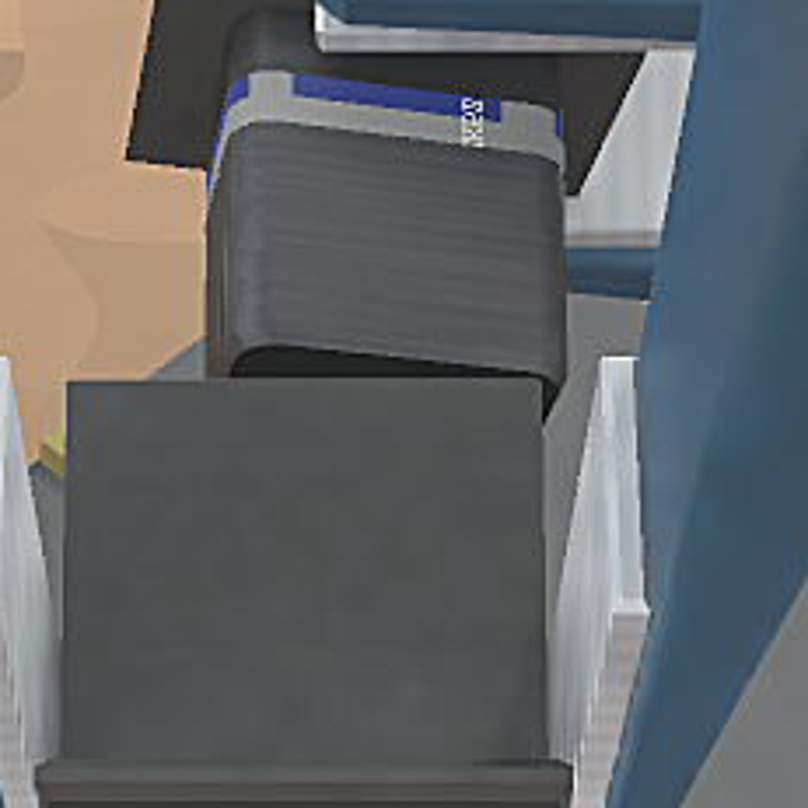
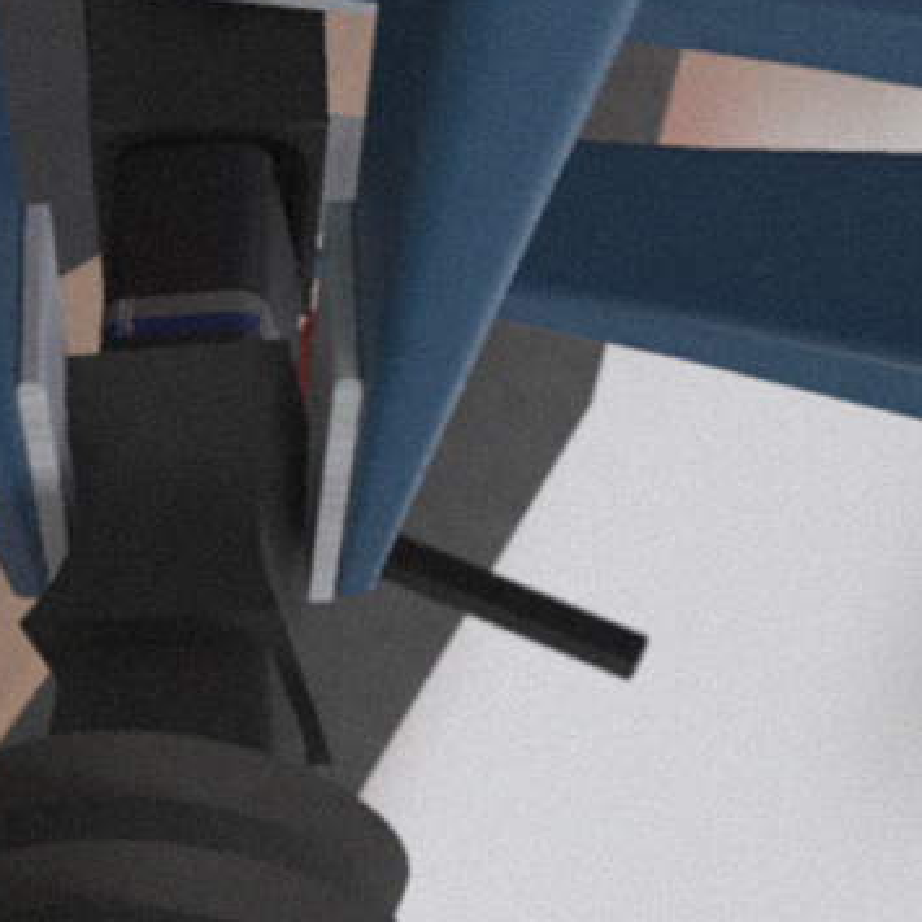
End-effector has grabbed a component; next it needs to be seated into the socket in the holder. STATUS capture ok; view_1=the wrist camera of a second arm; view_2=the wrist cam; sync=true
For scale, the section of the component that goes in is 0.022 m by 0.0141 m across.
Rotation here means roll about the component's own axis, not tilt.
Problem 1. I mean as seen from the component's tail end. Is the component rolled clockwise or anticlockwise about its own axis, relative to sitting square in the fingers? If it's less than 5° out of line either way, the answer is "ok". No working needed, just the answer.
anticlockwise
